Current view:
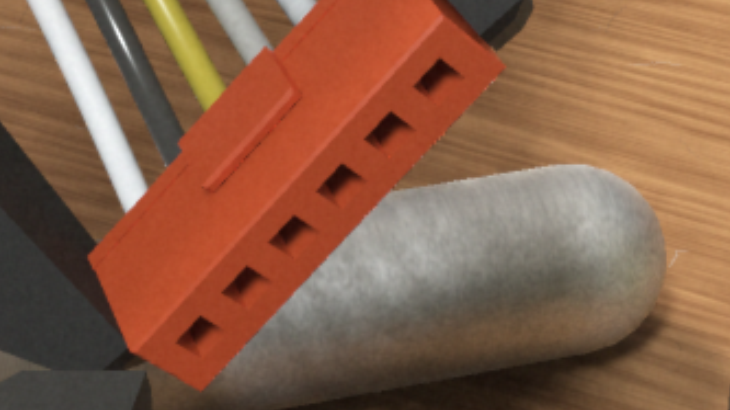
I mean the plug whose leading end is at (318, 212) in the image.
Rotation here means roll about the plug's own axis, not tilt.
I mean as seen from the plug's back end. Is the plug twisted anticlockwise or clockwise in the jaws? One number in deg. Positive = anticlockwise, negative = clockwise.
-6.7
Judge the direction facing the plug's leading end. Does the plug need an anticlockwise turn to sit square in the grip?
no
